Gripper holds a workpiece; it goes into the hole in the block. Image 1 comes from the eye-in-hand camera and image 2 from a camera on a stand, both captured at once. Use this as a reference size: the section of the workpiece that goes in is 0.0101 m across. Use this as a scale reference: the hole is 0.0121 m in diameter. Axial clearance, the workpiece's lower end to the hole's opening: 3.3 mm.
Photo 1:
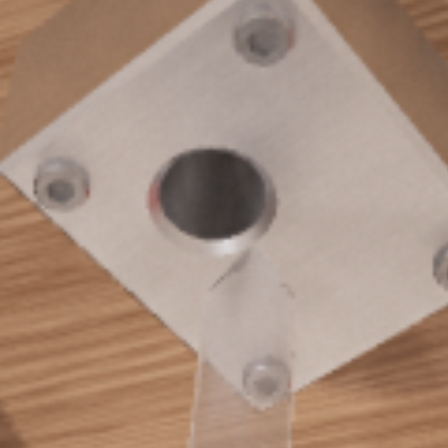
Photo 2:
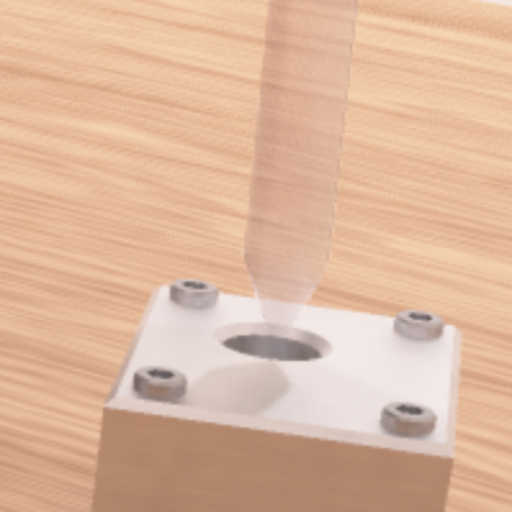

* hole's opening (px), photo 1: (212, 202)
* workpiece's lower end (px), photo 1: (254, 255)
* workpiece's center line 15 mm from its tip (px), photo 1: (247, 343)
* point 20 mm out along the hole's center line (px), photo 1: (208, 319)
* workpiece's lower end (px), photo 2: (278, 332)
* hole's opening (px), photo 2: (273, 341)
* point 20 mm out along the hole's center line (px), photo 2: (295, 181)
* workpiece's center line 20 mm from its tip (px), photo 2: (295, 167)
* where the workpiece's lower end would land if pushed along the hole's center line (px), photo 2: (274, 358)
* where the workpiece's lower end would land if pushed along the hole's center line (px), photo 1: (254, 238)

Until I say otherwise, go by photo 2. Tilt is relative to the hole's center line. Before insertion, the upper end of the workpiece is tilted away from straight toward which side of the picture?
Left

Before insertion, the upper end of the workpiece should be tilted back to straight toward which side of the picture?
Right

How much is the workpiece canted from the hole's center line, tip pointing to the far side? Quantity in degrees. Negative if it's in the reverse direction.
-2

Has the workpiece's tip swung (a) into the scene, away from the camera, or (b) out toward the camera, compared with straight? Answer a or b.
b

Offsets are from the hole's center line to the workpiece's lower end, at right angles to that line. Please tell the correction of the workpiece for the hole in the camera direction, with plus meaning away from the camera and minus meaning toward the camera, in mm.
+6.7 mm

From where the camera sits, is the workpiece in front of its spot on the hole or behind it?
in front

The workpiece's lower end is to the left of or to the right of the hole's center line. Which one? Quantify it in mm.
0.5 mm right

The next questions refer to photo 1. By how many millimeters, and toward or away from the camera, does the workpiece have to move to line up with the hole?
4.7 mm toward the camera.

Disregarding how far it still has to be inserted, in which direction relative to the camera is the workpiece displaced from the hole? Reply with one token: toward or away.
away
